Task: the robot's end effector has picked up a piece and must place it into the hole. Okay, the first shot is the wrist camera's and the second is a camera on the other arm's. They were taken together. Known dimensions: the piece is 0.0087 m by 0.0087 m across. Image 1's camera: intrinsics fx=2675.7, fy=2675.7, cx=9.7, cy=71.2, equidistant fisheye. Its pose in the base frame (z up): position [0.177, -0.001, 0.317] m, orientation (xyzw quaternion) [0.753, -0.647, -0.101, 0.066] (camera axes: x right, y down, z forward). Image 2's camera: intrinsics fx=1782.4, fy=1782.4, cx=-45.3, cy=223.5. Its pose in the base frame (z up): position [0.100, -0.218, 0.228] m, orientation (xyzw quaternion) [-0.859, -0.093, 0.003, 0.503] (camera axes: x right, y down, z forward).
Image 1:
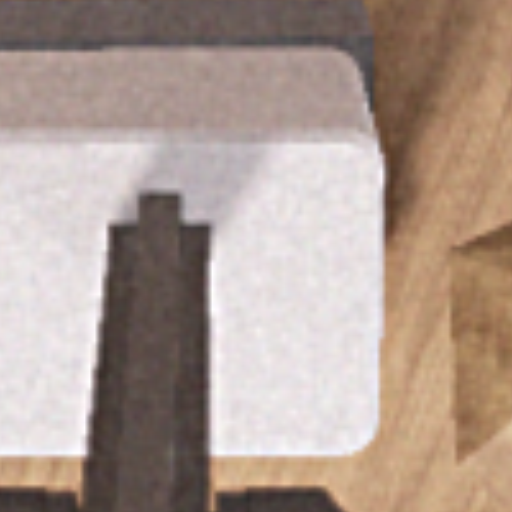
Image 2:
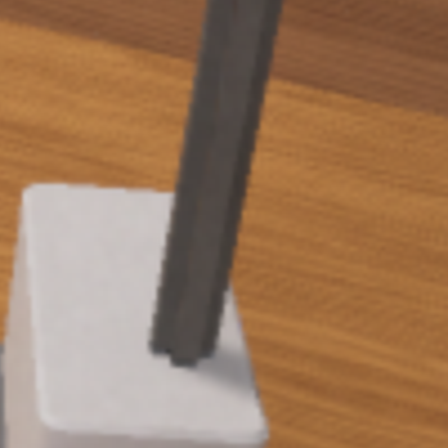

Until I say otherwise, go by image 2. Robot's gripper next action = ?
It's lined up and straight, so guide it straight in.

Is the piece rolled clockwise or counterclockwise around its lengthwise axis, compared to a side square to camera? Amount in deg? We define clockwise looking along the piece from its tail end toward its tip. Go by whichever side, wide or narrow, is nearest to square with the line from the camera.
Unclear from this view: probably between 3.0° counterclockwise and 34.0° counterclockwise. A closer look or another angle would help.
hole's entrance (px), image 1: (160, 242)
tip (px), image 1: (159, 245)
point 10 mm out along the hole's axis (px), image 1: (158, 277)
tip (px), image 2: (182, 343)
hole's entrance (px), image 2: (181, 349)
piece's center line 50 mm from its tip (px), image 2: (243, 6)
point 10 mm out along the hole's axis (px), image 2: (192, 288)
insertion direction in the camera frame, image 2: [-0.09, 0.86, 0.49]
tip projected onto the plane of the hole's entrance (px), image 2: (181, 349)
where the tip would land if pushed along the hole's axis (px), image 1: (159, 242)

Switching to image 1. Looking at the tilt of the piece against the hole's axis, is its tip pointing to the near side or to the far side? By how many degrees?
0.0°

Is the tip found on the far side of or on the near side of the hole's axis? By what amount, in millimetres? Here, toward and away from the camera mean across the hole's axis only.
0.0 mm
